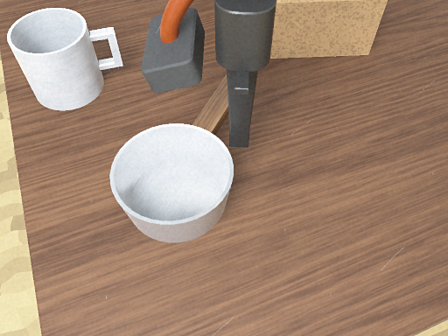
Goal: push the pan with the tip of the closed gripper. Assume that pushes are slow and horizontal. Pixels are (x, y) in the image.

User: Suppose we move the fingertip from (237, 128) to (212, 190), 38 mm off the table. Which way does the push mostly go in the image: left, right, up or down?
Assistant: down

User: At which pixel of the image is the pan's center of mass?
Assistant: (179, 181)

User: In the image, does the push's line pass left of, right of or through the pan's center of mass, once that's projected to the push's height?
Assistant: Right of it

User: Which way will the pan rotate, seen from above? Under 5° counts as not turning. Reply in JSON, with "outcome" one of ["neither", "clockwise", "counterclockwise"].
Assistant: {"outcome": "clockwise"}
